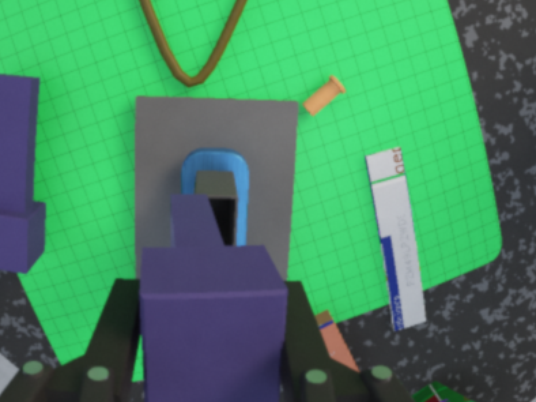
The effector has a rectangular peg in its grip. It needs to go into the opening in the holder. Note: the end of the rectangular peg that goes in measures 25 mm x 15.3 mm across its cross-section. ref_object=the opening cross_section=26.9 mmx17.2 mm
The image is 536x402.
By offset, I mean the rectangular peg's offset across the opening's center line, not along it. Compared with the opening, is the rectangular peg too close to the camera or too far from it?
Too close

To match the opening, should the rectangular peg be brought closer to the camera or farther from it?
Farther

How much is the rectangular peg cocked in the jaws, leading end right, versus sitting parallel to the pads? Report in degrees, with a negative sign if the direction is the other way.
-6

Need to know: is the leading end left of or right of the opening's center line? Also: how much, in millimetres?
11.5 mm left

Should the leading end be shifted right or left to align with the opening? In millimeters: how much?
11.5 mm right

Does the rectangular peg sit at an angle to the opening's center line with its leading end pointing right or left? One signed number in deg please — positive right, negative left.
-6
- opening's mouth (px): (214, 227)
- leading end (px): (188, 222)
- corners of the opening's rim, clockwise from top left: (196, 197), (235, 198), (233, 256), (194, 255)
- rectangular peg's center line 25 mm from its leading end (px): (192, 243)
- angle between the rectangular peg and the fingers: 9 degrees
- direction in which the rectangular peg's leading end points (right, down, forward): [-0.10, -0.14, 0.98]
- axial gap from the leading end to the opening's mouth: 8.0 mm
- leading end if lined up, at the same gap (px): (214, 233)
